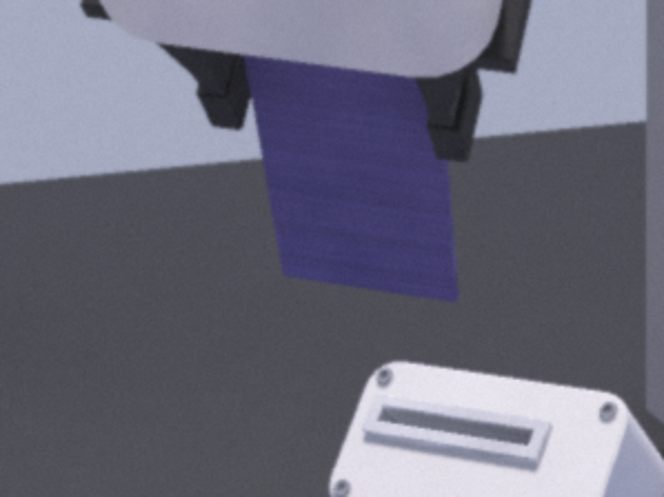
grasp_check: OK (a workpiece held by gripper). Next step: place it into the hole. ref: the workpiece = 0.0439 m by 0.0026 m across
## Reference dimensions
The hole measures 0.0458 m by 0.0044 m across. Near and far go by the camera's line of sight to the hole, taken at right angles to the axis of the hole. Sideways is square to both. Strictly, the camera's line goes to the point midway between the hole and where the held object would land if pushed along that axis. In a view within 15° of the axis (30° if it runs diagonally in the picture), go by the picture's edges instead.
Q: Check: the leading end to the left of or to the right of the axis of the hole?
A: right
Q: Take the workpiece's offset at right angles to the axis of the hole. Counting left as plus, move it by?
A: 6.4 mm
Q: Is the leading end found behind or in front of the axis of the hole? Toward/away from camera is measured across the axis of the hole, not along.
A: behind
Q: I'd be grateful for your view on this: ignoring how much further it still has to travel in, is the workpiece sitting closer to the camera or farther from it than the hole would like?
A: farther
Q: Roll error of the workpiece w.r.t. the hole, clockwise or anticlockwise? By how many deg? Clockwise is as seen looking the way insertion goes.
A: 9° anticlockwise
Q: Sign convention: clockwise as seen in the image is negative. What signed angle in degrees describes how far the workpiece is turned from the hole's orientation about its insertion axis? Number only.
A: 9
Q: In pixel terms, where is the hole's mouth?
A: (453, 425)
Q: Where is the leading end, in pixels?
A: (370, 285)
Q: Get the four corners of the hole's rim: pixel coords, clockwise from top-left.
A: (382, 405), (533, 430), (527, 445), (376, 420)
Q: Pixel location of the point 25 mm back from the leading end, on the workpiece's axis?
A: (361, 220)
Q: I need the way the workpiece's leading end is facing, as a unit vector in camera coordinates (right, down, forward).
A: [0.08, 0.59, 0.81]
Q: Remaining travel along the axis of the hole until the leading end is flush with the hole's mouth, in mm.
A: 59.7 mm
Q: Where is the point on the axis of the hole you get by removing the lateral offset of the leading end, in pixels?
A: (362, 317)
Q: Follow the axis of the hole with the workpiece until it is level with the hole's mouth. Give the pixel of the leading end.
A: (460, 395)
